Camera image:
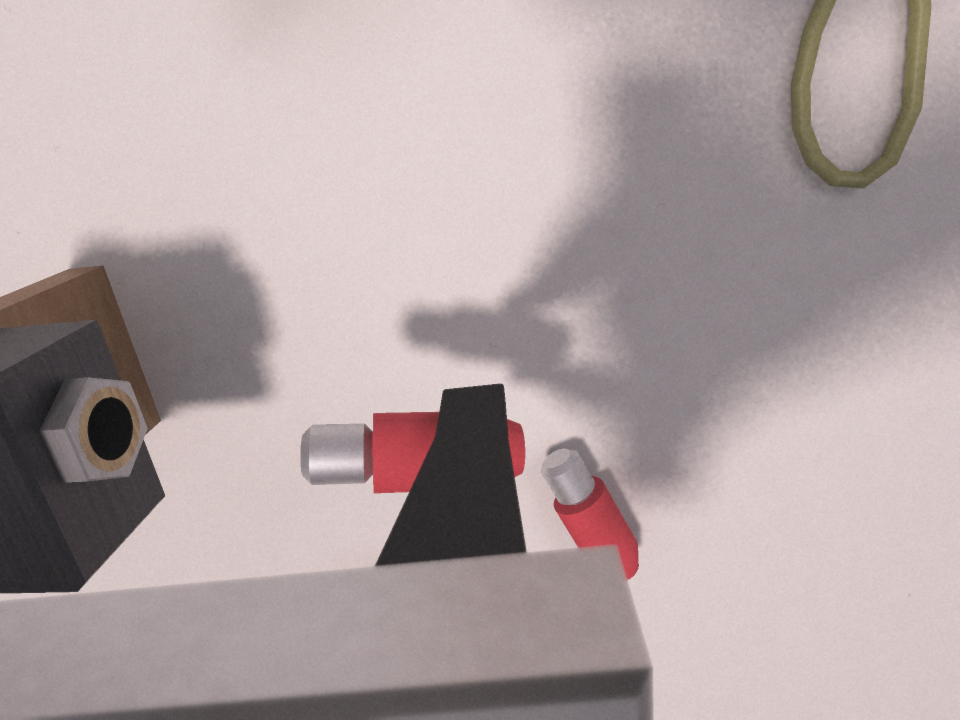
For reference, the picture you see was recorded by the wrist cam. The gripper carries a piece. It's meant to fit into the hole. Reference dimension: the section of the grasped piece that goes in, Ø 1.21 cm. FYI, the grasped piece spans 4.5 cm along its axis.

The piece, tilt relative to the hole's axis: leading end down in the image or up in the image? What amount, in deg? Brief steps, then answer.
Leading end at (303, 455)
30 mm back along its center line: (451, 450)
If it were straight, that would be at (449, 447)
The difference has a component of 5.0 px down in the image
At about 5.01 px/mm, that's 5.0 / 5.01 = 1.0 mm
Its rear end leans asin(1.0 / 30) = 2° that way, so its leading end points up in the image
Answer: up, 2°

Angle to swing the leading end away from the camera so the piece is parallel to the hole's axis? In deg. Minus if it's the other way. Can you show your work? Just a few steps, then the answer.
If it were straight, the piece would be seen about 66° from end-on
It's seen about 83° from end-on
Its rear end leans 83 - 66 = 17° away from the camera, so its leading end points towards the camera
Answer: +17

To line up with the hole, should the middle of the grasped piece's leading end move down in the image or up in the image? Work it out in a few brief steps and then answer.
Leading end at (303, 455), hole at (111, 428)
Gap along the axis ≈ 38.9 mm
Pushed straight in, it lands at (127, 464)
Its miss has a component of 36.5 px down in the image
Scale that way ≈ 4.86 px/mm
Offset = 36.5 / 4.86 = 7.5 mm
Answer: up

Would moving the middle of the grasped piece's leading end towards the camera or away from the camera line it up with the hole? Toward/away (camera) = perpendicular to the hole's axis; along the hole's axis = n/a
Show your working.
Leading end at (303, 455), hole at (111, 428)
Gap along the axis ≈ 38.9 mm
Pushed straight in, it lands at (127, 464)
Its miss has a component of 16.8 px away from the camera
Scale that way ≈ 3.42 px/mm
Offset = 16.8 / 3.42 = 4.9 mm
Answer: towards

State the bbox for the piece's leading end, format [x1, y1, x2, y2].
[300, 434, 305, 476]

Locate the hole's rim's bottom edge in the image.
(111, 460)

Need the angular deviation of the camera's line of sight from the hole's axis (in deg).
51°

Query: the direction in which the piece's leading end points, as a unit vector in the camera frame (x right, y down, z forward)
[-0.99, 0.01, -0.14]
